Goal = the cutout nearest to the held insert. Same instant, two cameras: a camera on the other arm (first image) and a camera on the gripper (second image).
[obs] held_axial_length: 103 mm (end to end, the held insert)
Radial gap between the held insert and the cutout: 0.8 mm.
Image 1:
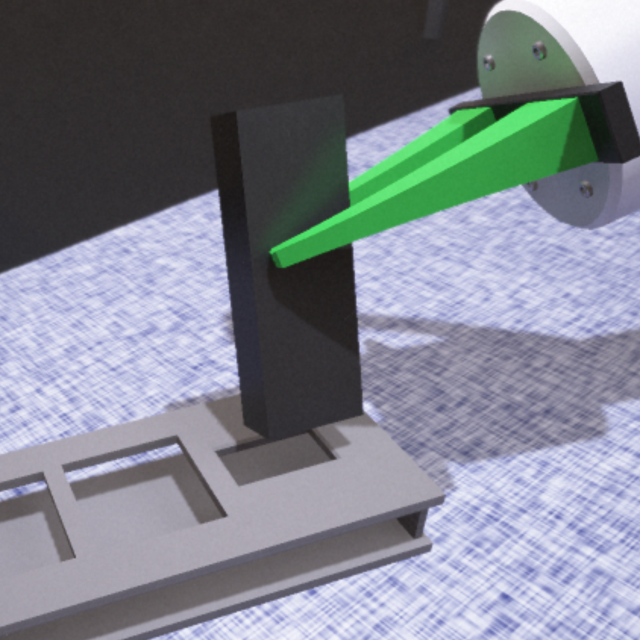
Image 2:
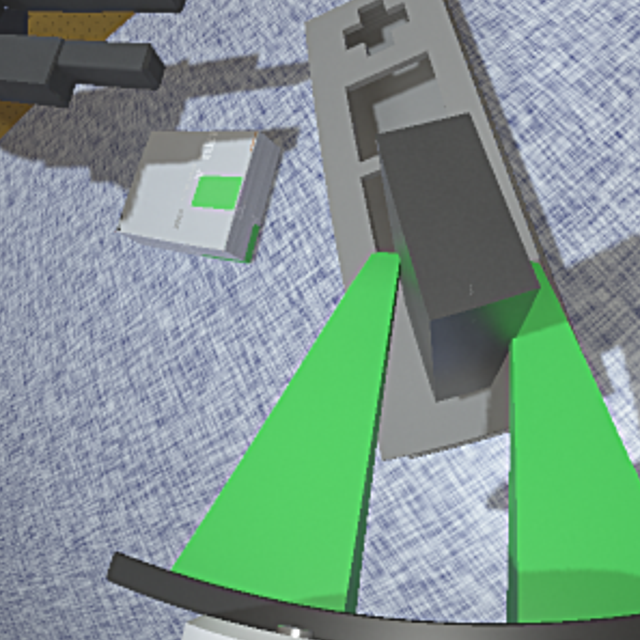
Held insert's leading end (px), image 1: (302, 420)
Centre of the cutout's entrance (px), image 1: (275, 452)
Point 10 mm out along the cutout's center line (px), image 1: (277, 430)
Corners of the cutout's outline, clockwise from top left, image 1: (214, 448), (309, 423), (337, 456), (238, 484)
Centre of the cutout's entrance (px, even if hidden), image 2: (454, 324)
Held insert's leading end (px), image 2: (446, 344)
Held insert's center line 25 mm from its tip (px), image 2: (447, 325)
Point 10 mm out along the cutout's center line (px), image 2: (444, 319)
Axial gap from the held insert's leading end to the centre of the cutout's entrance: 12.5 mm
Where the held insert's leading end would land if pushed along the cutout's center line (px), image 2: (458, 349)
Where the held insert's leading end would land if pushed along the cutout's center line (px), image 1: (299, 447)

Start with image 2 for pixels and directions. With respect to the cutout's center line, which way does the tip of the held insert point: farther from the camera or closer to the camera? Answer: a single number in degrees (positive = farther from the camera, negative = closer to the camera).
+16.1

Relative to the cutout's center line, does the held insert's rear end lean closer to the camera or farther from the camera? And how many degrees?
16.1° closer

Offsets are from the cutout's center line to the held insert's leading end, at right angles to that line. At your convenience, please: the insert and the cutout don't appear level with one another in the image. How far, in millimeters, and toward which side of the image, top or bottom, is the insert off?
Toward the bottom, 7.2 mm

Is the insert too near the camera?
Yes

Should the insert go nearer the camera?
No

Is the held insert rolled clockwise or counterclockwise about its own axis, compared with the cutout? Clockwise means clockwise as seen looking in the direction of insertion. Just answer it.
Counterclockwise

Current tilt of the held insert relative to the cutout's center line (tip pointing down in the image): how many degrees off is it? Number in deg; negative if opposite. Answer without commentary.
+12.9

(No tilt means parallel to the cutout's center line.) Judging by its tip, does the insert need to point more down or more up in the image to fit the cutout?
up

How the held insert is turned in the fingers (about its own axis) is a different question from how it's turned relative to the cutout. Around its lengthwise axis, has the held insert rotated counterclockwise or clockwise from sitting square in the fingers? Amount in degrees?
20.6° counterclockwise
